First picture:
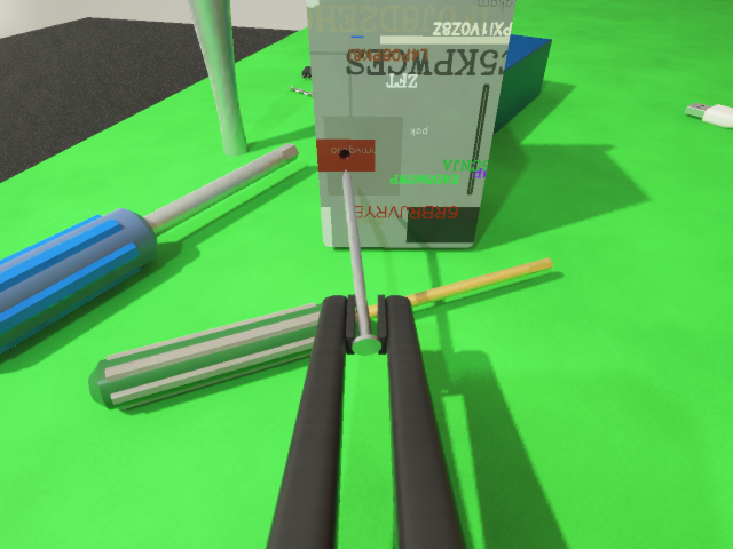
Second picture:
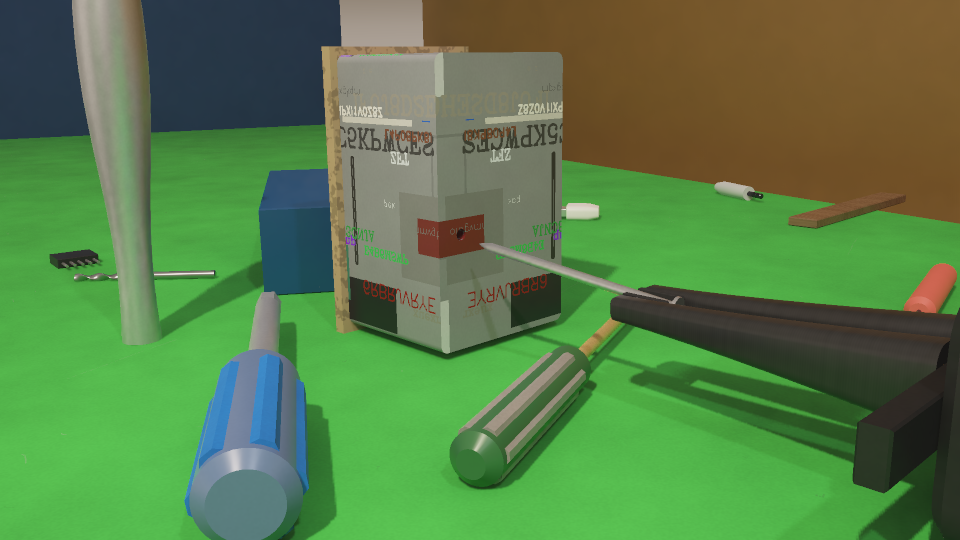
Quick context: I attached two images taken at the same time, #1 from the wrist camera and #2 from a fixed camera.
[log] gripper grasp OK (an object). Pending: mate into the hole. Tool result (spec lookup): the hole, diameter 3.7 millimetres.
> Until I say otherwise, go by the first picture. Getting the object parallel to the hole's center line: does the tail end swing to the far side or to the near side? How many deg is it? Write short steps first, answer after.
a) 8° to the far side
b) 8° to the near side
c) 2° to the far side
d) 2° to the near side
If it were straight, the object would be seen about 26° from end-on
It's seen about 34° from end-on
Its tail end leans 34 - 26 = 8° to the far side, so its tip points to the near side
So: b
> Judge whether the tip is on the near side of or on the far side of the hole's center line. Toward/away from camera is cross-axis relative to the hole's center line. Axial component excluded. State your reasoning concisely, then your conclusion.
The first picture: tip at [345, 170], hole at [344, 154]
The second picture: tip at [479, 243], hole at [461, 234]
Let g be the gap along the axis, d the offset away from the first picture's camera, and s the offset to the right in the first picture
s ≈ 0.9 mm
In the first picture it looks 4.9 mm out along the axis: 0.41 g + 0.91 d - 0.01 s = 4.9
In the second picture it looks 6.2 mm out along the axis: 0.69 g + 0.11 d + 0.72 s = 6.2
Solving: g = 7.7 mm, d = 1.9 mm
So: far side
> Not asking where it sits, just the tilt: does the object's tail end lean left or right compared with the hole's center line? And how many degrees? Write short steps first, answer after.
Tip at [345, 170]
50 mm back along its center line: [359, 285]
If it were straight, that would be at [336, 265]
The difference has a component of 25.8 px right
At about 4.16 px/mm, that's 25.8 / 4.16 = 6.2 mm
Its tail end leans asin(6.2 / 50) = 7° that way, so its tip points left
So: right, 7°
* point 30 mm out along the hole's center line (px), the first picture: [339, 199]
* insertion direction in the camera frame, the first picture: [0.01, -0.62, 0.78]
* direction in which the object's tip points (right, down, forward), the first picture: [-0.10, -0.72, 0.69]
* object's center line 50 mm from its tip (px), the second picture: [618, 289]
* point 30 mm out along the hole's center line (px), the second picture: [531, 247]
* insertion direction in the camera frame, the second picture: [-0.69, -0.16, 0.71]
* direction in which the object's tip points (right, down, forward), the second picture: [-0.76, -0.27, 0.59]
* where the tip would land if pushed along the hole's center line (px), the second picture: [462, 240]
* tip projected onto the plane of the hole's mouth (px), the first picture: [346, 160]
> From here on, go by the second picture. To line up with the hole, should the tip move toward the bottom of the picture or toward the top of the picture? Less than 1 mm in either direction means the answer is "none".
up
